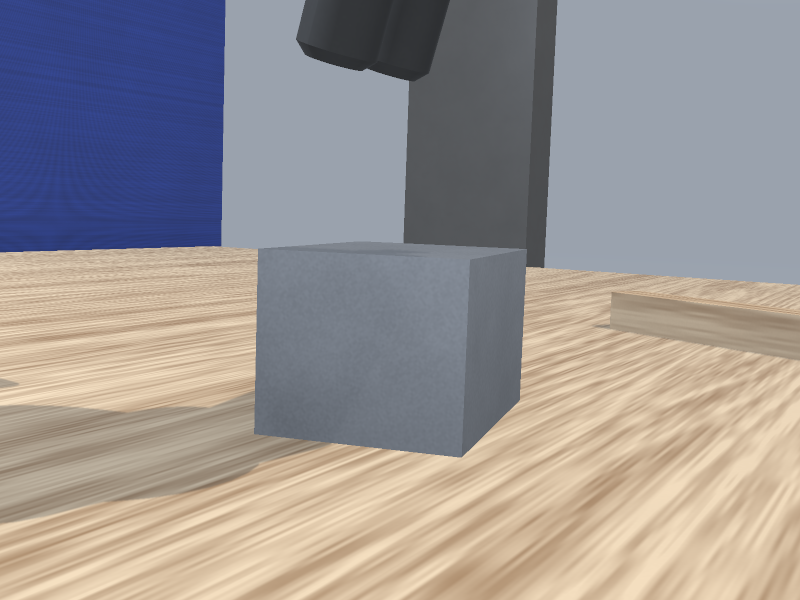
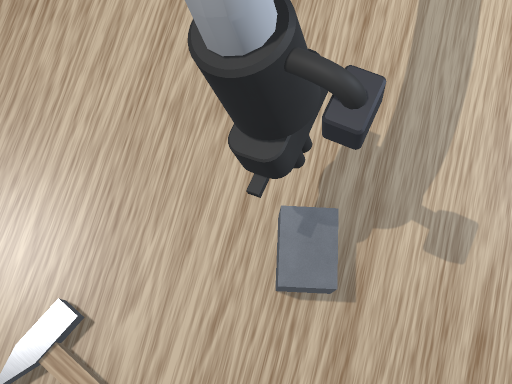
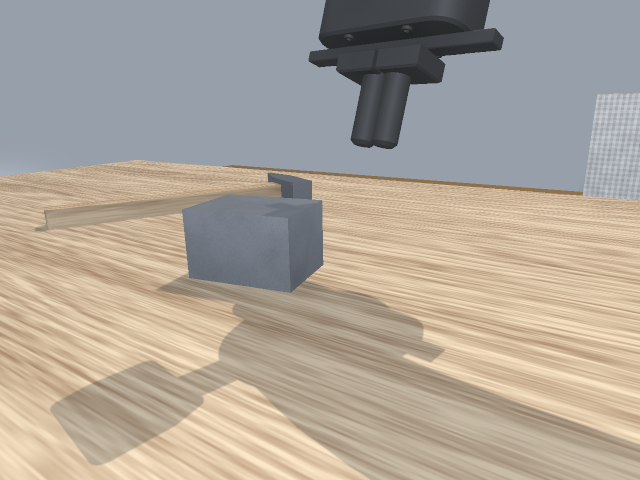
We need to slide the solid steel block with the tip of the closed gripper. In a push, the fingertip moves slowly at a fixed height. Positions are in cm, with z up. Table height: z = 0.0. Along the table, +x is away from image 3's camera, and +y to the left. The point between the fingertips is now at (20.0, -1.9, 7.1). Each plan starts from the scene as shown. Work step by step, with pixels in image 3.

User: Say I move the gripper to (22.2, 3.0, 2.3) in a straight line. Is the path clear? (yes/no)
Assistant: Path of the gripper's tip: (372, 146) to (283, 228)
Height above the table: 7.1 cm to 2.3 cm
After 4.6 cm, a finger hits the solid steel block at (309, 201).
Answer: no

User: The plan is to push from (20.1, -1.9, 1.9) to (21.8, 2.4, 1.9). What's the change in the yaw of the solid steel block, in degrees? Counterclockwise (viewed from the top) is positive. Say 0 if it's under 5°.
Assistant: Center of mass: (256, 238)
Path: (370, 243) to (293, 236)
Looking along the push, its line passes 1.2 cm right of the center of mass.
Pushing on the right turns it counterclockwise.
Answer: 19

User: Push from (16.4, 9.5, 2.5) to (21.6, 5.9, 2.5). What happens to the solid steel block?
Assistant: Center of mass: (256, 238)
Path: (132, 259) to (232, 228)
Looking along the push, its line passes 1.3 cm left of the center of mass.
Pushing on the left turns it clockwise.
Answer: It slides, and turns clockwise by about 35° (seen from above).

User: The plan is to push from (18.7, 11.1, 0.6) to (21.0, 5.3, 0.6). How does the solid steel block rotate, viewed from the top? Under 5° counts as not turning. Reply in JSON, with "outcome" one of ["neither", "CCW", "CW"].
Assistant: Center of mass: (256, 238)
Path: (123, 280) to (242, 263)
The line of the push goes through the center of mass.
The fingertip meets that side 46° from head-on, so it slides along it, and the force ends up left of the center of mass.
That turns it clockwise.
Answer: {"outcome": "CW"}

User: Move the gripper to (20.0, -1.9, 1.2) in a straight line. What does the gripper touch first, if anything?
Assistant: Path of the gripper's tip: (372, 146) to (371, 257)
Height above the table: 7.1 cm to 1.2 cm
Nothing is in the way.
Answer: Nothing
